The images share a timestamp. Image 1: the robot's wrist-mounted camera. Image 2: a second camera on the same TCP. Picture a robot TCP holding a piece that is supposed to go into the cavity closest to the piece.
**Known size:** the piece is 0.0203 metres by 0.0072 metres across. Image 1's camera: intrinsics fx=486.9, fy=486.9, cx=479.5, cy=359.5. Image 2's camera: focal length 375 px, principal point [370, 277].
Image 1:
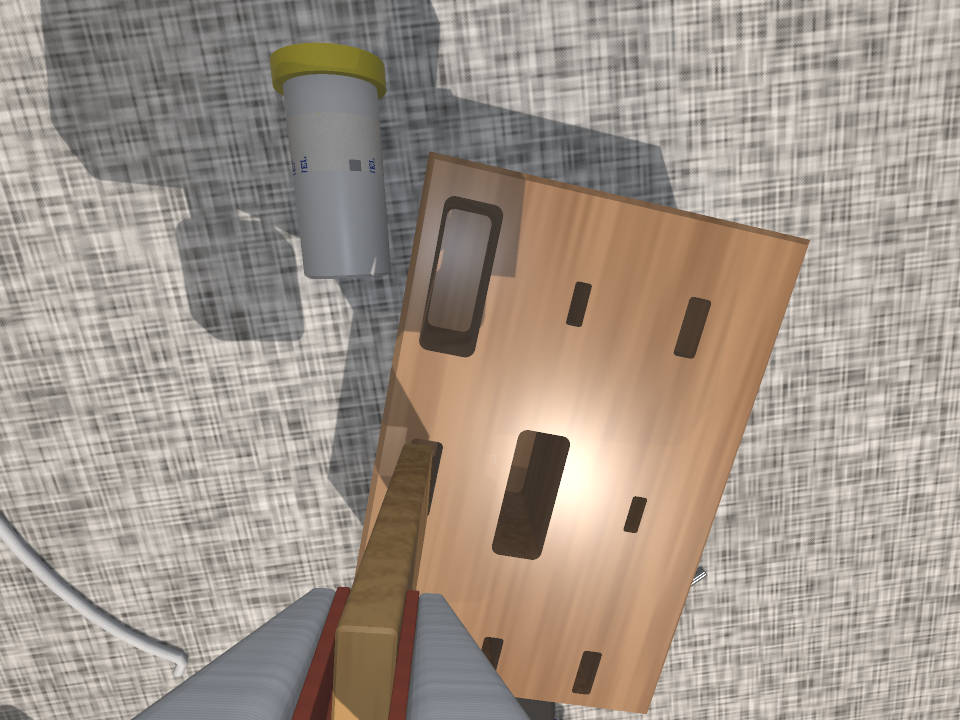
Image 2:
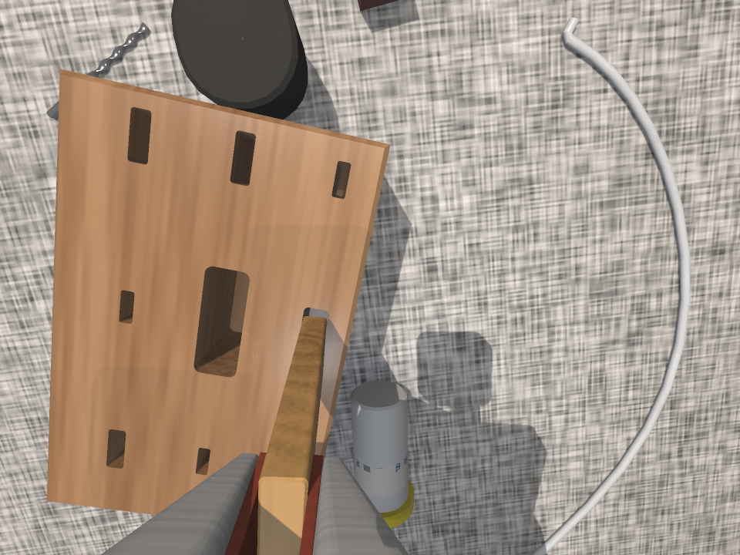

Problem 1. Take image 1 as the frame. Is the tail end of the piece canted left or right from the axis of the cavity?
Left

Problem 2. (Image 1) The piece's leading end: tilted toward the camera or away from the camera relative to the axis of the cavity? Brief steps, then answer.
If it were straight, the piece would be seen about 27° from end-on
It's seen about 24° from end-on
Its tail end leans 27 - 24 = 3° toward the camera, so its leading end points away from the camera
Answer: Away

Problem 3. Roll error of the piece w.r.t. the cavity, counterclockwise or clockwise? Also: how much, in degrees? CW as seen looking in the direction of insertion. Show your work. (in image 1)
Across its leading end, its midline runs from [402, 482] to [428, 484]
Matched to the cavity, that would run from [402, 480] to [428, 485]
So it's rolled about 7° counterclockwise
Answer: Counterclockwise, 7°

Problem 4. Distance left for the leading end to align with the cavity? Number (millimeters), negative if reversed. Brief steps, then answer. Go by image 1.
Leading end at [415, 483], cavity at [420, 478]
Gap along the axis ≈ 3.8 mm
Pushed straight in, it lands at [416, 476]
Its miss has a component of 4.4 px left
Scale that way ≈ 3.95 px/mm
Offset = 4.4 / 3.95 = 1.1 mm
Answer: -1.1

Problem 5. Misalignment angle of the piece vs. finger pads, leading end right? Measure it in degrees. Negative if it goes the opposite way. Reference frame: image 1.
1

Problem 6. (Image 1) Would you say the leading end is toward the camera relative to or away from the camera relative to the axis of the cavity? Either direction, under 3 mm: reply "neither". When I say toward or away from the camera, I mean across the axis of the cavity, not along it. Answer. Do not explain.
neither
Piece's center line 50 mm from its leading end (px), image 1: [380, 626]
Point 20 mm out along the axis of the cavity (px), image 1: [414, 521]
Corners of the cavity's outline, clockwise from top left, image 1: [412, 437], [443, 443], [428, 517], [397, 512]
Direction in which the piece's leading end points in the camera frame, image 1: [-0.03, -0.17, 0.99]
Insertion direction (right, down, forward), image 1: [-0.05, -0.22, 0.97]
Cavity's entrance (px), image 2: [311, 339]
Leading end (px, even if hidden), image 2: [313, 346]
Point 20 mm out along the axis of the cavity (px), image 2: [303, 368]
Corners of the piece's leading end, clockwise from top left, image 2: [304, 316], [325, 318], [321, 374], [301, 373]
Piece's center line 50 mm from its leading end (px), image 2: [292, 467]
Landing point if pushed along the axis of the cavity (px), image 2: [314, 341]

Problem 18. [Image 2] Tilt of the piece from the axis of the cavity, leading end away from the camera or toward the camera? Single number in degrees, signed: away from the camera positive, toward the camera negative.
-3

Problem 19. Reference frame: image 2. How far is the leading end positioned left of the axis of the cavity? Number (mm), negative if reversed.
-1.1

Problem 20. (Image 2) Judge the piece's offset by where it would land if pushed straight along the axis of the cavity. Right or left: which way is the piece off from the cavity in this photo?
It's off to the right.
